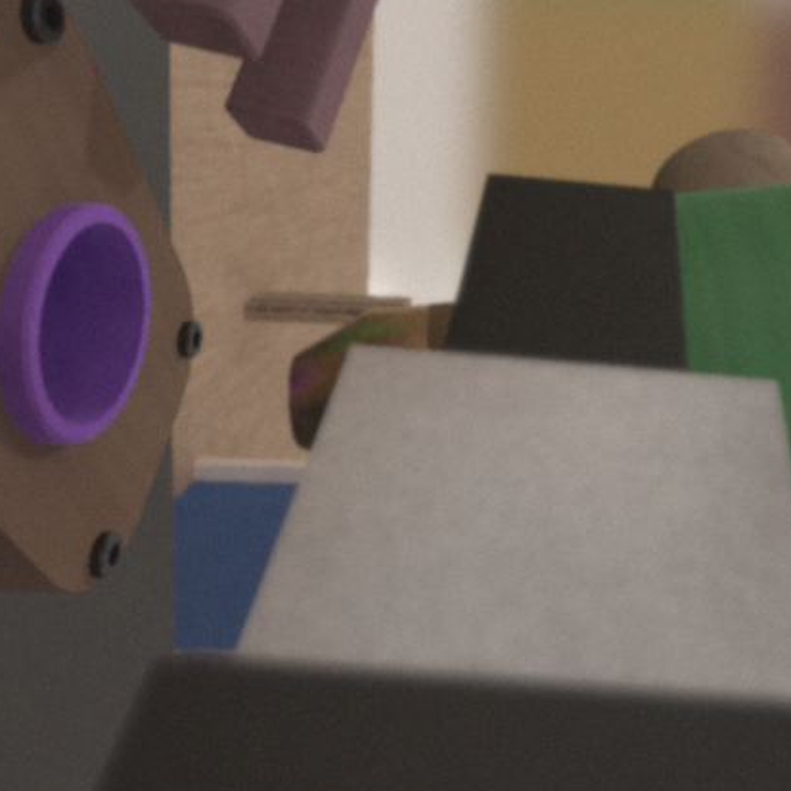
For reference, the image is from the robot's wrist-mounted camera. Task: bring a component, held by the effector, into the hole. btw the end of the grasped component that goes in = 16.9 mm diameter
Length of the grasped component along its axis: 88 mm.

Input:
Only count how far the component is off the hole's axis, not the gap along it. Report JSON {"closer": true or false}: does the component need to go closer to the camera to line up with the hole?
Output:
{"closer": true}
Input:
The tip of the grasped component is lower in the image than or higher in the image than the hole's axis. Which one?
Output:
lower
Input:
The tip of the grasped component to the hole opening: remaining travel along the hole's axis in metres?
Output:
0.0185 m
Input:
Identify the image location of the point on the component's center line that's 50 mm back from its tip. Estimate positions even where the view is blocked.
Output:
(776, 350)
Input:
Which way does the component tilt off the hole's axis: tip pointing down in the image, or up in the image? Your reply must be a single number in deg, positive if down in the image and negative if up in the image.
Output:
8
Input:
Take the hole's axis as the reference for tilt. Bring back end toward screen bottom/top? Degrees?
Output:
Toward screen bottom, 8°
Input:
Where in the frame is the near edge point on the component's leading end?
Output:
(288, 401)
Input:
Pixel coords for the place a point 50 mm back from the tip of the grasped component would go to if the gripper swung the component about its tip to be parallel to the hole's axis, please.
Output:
(788, 416)
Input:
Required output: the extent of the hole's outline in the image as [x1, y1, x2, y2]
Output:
[38, 222, 144, 424]
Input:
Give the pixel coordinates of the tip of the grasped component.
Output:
(298, 400)
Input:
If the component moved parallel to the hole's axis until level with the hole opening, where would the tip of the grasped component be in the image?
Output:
(110, 394)
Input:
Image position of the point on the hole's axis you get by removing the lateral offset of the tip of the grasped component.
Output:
(292, 329)
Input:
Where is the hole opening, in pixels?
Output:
(97, 322)
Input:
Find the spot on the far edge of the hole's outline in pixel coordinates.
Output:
(142, 327)
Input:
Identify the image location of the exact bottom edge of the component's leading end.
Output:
(301, 448)
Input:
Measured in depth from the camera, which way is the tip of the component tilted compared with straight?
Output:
Toward the camera
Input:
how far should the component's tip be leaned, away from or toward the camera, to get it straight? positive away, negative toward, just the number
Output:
+3°
